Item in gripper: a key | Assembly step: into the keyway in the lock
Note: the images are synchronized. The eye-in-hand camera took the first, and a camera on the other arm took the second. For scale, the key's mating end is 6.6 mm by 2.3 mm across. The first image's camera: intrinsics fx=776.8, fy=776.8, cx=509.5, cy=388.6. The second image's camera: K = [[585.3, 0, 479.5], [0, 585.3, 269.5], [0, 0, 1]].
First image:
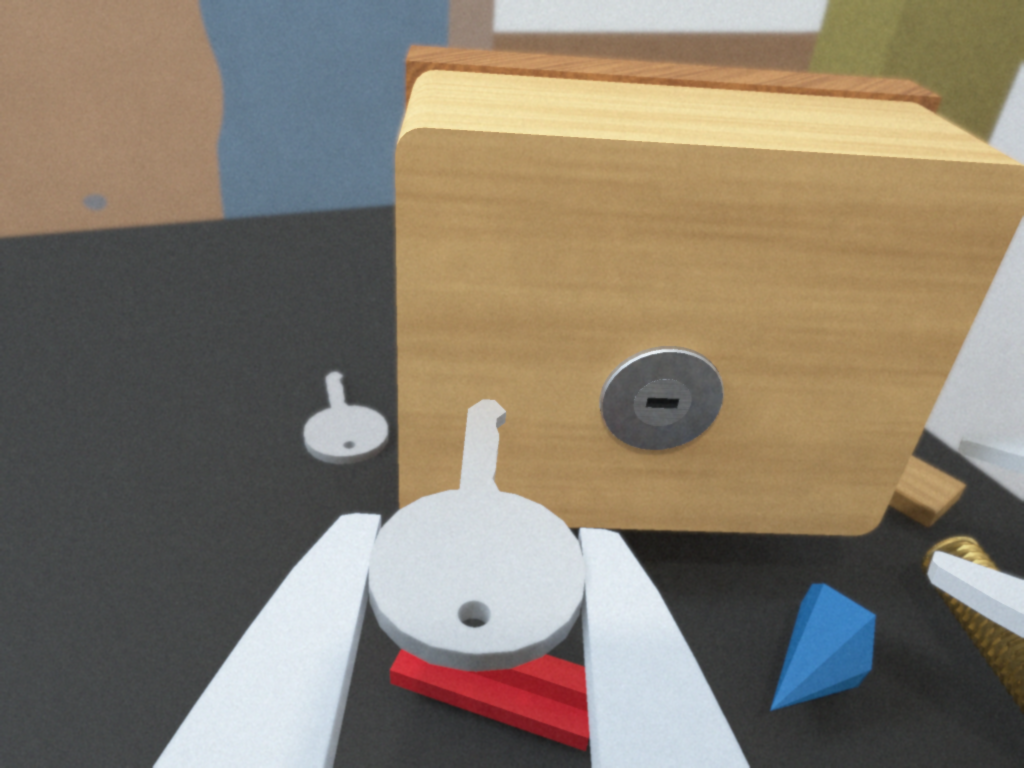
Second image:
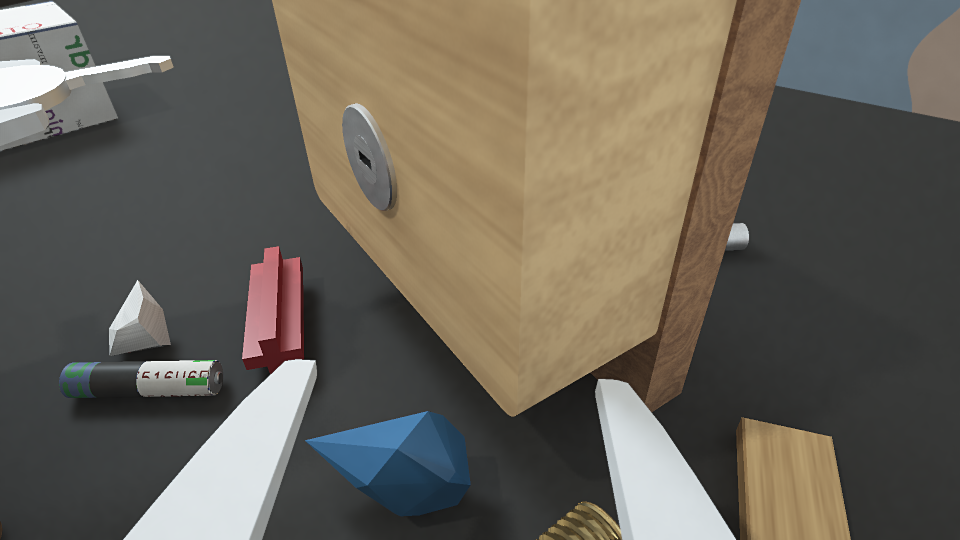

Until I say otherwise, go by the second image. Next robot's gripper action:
Swing the key's tail end 3 degrees nearer to the camera, pivoting on its tip. Move the key 33.5 mm toward the bottom of the picture and 28.6 mm nearer to the camera. Then push it straight in.
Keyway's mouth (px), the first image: x=662, y=403
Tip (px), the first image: x=488, y=405
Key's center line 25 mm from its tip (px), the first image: x=481, y=509
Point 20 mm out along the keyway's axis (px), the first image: x=682, y=462
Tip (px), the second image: x=171, y=61
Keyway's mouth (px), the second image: x=365, y=160
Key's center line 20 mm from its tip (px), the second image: x=81, y=78
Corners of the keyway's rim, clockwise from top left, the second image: x=358, y=149, x=370, y=160, x=372, y=170, x=359, y=159
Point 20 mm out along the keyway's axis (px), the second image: x=287, y=184
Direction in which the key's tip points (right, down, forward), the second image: [0.86, -0.34, 0.39]
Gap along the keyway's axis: 31.2 mm
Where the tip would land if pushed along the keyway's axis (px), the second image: x=292, y=37
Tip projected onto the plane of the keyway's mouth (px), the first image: x=487, y=313
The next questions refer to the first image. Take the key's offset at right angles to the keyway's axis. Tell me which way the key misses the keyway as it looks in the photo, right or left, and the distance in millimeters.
Left, 32.2 millimeters
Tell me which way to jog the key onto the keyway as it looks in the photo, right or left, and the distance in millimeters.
Right, 32.2 millimeters
